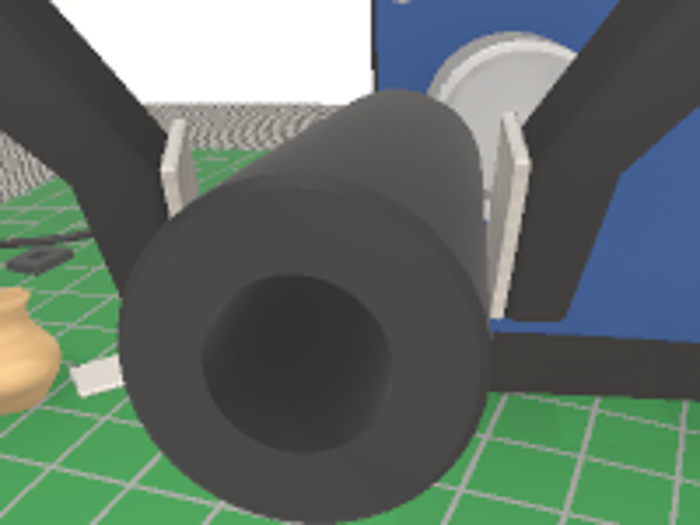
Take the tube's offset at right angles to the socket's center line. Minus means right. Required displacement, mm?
-26.4 mm
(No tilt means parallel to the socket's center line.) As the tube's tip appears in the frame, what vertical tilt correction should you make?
Tip tilted up
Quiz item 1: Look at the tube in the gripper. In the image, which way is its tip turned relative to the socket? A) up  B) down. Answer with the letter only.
B
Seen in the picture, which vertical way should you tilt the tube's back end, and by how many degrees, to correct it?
Down, 5°
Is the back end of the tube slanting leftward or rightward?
It slants leftward.
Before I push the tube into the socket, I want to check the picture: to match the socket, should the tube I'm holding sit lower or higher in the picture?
higher
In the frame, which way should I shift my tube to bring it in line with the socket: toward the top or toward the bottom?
top
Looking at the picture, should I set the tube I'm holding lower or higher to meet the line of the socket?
higher
